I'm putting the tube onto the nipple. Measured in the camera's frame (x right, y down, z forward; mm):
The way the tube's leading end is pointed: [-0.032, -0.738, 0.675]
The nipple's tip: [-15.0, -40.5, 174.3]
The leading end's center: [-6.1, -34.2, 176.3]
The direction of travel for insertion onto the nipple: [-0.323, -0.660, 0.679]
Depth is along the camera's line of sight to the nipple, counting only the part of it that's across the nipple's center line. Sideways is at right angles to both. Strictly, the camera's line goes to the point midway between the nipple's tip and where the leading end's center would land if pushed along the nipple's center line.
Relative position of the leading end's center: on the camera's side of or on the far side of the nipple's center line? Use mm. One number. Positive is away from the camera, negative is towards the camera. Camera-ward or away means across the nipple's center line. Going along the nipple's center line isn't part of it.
8.3
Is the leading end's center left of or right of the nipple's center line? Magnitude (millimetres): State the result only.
4.8 mm right
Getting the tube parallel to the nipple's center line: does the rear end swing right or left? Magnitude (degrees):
17° right
